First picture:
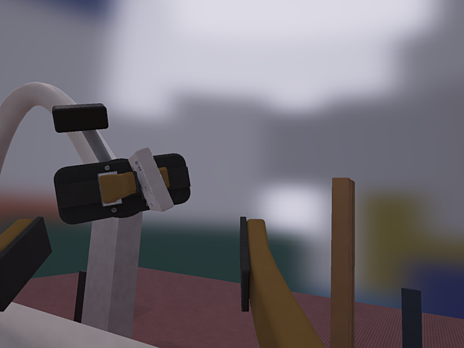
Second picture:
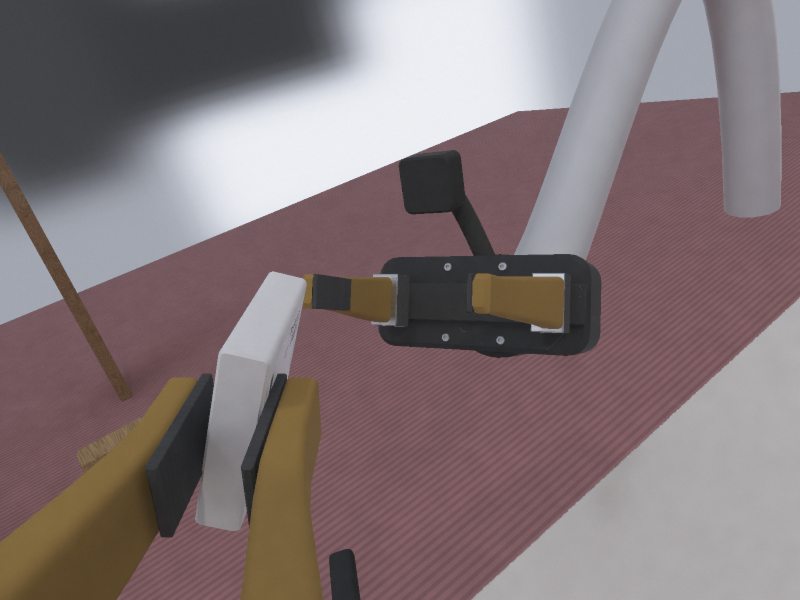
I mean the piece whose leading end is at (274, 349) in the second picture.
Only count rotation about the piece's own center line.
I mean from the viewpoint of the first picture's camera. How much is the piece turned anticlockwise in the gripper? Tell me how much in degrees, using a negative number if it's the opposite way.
14
